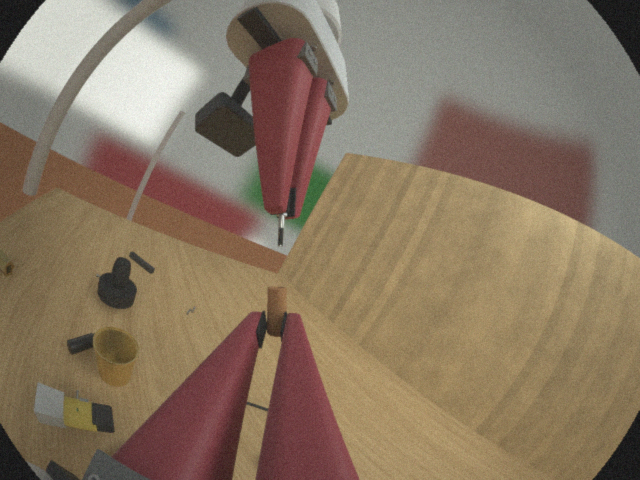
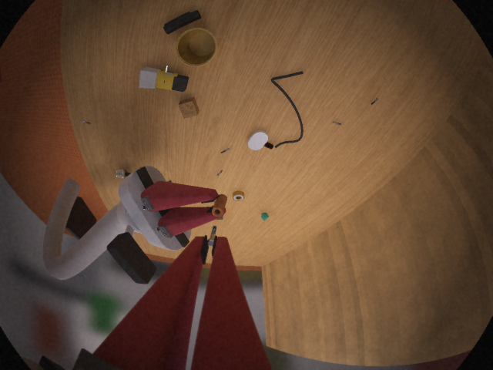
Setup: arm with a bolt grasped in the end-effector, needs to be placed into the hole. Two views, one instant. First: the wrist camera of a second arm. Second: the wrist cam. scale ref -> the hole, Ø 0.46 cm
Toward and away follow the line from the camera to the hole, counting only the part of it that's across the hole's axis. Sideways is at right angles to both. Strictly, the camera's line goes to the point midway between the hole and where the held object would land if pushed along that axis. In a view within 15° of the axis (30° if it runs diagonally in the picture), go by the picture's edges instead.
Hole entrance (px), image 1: (277, 287)
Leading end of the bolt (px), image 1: (280, 246)
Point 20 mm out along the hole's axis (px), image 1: (278, 246)
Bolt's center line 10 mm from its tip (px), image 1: (281, 226)
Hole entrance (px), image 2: (217, 212)
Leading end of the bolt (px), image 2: (214, 227)
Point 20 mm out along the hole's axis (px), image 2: (211, 227)
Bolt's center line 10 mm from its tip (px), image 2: (212, 235)
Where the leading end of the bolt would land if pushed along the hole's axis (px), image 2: (220, 211)
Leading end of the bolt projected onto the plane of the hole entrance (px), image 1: (278, 286)
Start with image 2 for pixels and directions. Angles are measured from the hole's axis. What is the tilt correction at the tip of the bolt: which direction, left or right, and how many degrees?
Right, 3°
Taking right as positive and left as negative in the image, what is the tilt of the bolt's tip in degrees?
-3°
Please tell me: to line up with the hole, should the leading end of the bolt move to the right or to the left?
Left
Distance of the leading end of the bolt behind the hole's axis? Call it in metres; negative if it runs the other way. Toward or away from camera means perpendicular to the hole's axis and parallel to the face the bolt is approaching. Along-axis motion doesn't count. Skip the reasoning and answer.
-0.0012
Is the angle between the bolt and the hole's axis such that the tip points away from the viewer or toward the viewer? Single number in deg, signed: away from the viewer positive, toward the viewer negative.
4
